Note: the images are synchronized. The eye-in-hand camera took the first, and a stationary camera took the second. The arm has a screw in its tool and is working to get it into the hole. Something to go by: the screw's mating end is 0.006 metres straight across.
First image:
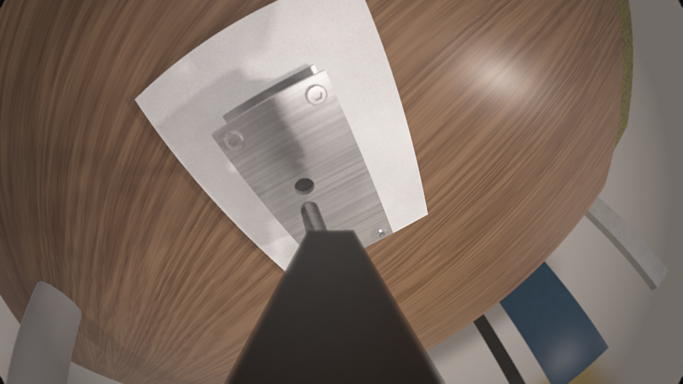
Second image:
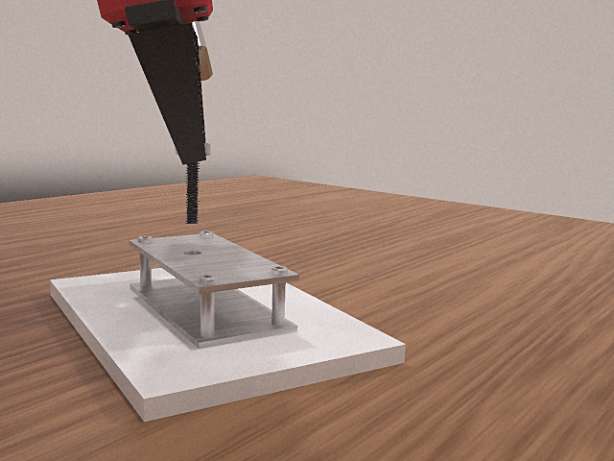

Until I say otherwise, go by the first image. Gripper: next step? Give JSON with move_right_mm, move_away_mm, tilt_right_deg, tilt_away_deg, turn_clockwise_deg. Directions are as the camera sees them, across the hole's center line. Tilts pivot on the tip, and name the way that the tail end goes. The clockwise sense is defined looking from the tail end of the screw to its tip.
{"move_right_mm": 0.2, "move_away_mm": -0.4, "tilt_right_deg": -2, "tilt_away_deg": 9, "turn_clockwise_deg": 0}
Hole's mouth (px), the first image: [304, 186]
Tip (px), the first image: [309, 208]
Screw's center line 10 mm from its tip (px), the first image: [314, 225]
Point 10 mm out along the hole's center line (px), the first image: [308, 203]
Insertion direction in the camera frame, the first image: [-0.26, -0.56, 0.79]
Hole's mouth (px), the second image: [192, 253]
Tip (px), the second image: [191, 224]
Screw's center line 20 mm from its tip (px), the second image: [192, 175]
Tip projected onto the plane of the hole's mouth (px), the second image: [192, 253]
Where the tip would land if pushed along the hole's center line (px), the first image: [304, 187]

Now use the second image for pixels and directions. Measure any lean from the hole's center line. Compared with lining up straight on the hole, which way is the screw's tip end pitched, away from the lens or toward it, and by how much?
Toward the lens, 8.9°

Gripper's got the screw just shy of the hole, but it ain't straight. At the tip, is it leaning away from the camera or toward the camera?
Toward
